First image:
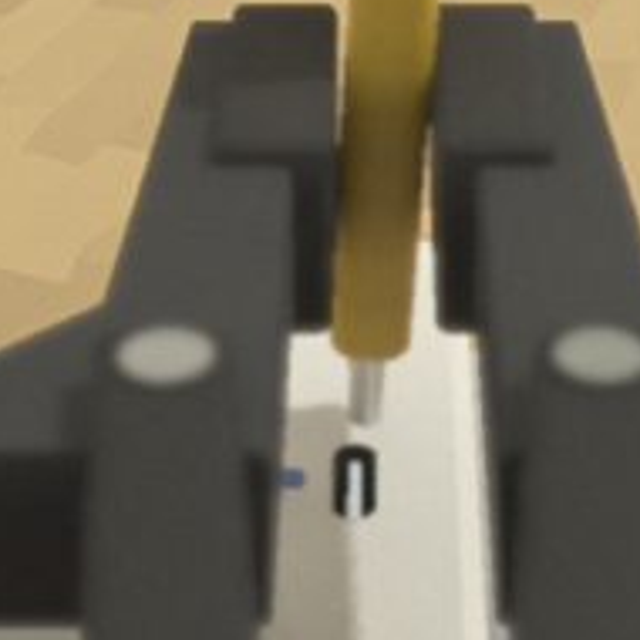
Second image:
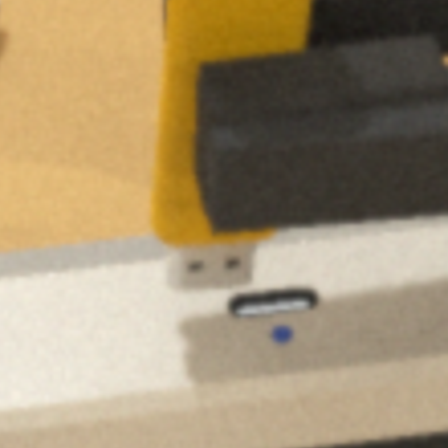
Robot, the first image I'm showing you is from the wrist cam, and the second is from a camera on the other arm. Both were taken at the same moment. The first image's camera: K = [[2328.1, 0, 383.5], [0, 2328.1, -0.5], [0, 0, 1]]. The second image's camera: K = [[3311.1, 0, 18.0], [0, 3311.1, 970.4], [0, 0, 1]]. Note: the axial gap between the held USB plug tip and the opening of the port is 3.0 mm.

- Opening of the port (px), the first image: (354, 480)
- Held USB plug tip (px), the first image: (364, 394)
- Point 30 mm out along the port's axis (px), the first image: (352, 91)
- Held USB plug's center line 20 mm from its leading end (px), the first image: (381, 154)
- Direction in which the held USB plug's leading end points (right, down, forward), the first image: [-0.06, 0.89, 0.45]
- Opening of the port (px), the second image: (273, 301)
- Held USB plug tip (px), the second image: (209, 282)
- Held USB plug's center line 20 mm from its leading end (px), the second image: (226, 113)
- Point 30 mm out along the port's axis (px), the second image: (289, 61)
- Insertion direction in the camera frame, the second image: [0.02, 0.54, 0.84]
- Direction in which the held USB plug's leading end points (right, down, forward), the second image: [-0.03, 0.59, 0.80]
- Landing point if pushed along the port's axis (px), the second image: (208, 304)
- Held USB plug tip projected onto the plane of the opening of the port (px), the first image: (364, 429)
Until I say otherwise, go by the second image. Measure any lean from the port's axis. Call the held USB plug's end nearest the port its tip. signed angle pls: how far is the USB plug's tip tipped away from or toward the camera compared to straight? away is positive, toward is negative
-4°
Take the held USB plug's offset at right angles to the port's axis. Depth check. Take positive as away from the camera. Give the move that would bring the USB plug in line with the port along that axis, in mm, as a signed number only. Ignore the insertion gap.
+0.8
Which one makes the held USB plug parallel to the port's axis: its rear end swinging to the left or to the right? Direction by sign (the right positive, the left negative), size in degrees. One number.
-3
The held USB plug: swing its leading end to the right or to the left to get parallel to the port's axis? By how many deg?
Right, 3°
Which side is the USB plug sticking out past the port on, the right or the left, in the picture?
left
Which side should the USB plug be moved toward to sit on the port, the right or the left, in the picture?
right
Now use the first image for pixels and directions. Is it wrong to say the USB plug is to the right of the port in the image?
No
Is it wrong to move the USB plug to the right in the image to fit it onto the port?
Yes
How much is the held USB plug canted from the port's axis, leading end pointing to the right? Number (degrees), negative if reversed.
-3
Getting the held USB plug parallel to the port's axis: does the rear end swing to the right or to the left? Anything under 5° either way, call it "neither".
neither
